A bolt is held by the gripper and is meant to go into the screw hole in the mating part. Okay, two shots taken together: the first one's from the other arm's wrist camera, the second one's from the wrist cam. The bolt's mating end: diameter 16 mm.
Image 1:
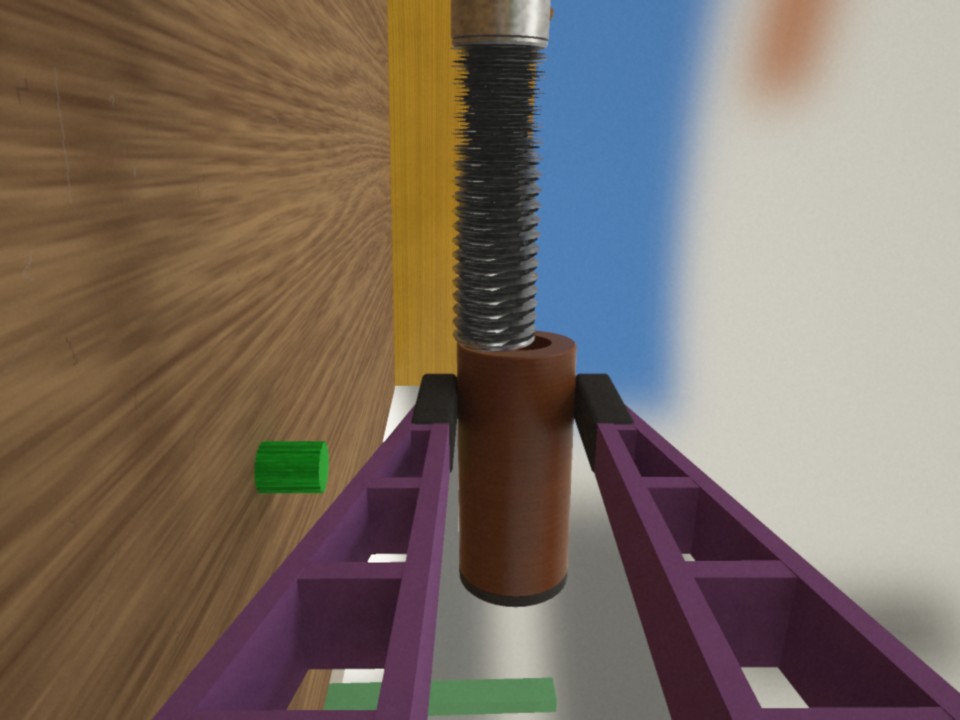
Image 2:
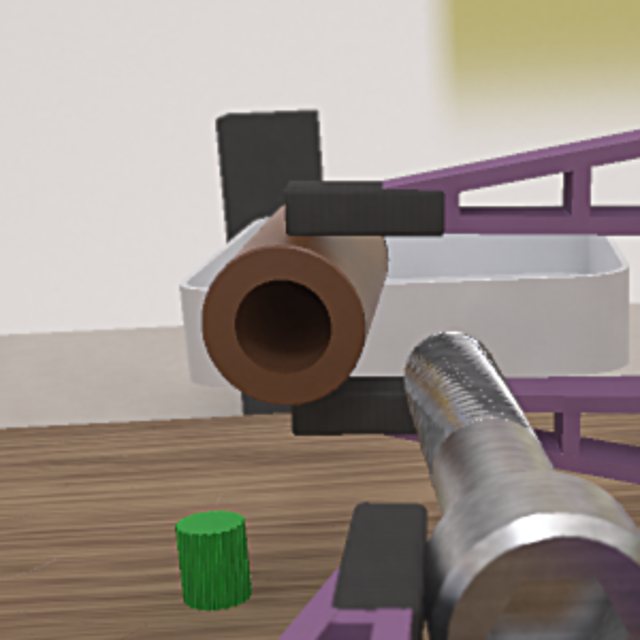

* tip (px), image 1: x=494, y=338
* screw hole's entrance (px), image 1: x=516, y=341
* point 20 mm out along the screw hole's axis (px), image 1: x=517, y=257
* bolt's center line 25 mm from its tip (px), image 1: x=496, y=203
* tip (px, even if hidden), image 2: x=449, y=374
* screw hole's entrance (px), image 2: x=283, y=327
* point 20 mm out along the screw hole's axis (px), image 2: x=265, y=357
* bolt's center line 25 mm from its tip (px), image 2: x=466, y=418
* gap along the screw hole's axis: 7.8 mm
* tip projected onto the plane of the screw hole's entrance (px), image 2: x=449, y=362
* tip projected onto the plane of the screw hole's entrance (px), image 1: x=493, y=377
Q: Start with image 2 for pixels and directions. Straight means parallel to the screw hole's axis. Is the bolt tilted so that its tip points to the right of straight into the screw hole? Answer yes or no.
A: no
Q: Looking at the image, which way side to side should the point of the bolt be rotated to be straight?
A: Right
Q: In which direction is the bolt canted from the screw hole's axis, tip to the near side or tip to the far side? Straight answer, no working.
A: far side
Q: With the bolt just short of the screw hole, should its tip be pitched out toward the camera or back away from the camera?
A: Out toward the camera
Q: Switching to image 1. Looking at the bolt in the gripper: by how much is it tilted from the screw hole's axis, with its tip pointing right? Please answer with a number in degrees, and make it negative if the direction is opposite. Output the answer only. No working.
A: -1
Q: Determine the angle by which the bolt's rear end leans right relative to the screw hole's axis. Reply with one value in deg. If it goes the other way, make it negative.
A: 1
